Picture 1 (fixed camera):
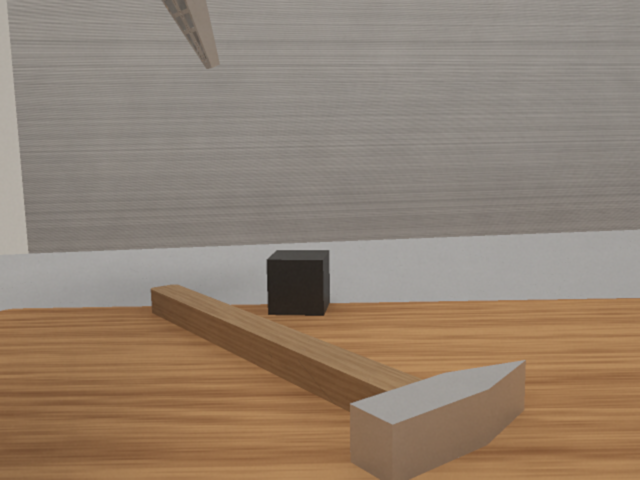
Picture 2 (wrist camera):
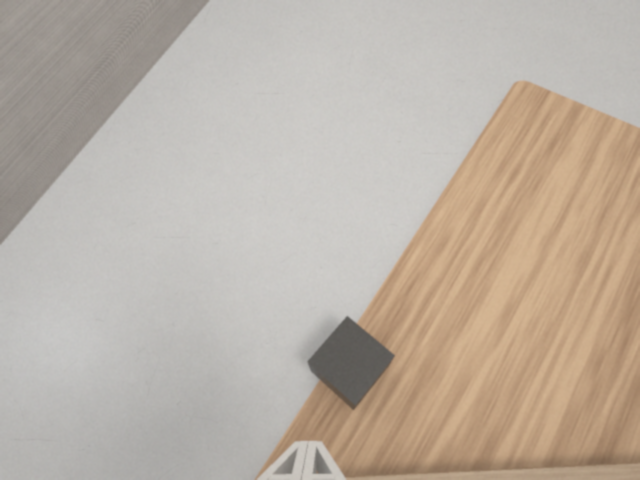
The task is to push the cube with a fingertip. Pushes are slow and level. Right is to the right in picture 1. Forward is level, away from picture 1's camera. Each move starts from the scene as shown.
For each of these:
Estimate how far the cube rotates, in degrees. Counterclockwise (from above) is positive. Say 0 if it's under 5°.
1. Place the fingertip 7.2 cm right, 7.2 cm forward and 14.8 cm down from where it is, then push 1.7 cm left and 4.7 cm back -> 0
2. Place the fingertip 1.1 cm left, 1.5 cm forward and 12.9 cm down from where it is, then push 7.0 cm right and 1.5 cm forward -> -48
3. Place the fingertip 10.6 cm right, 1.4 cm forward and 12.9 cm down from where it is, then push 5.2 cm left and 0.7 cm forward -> 29
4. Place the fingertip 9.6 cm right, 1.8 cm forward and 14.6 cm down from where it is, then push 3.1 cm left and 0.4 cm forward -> 27
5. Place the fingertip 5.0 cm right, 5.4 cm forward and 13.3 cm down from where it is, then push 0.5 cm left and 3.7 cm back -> 37
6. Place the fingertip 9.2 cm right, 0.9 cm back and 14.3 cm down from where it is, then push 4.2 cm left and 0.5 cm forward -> -48
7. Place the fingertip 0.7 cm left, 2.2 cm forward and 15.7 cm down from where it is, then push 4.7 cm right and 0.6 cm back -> 0
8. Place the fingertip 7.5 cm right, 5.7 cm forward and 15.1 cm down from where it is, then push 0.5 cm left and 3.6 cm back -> -49
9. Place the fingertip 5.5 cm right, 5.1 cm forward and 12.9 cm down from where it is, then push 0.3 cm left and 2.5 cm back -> 0
